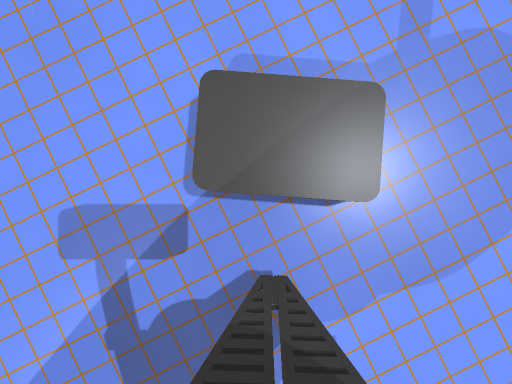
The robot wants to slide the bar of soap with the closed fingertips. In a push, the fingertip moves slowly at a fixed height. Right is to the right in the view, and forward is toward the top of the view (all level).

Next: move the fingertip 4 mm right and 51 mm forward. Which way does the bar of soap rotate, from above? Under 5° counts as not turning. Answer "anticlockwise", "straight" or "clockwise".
straight

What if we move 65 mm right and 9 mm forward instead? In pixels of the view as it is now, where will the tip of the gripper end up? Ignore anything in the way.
[407, 259]
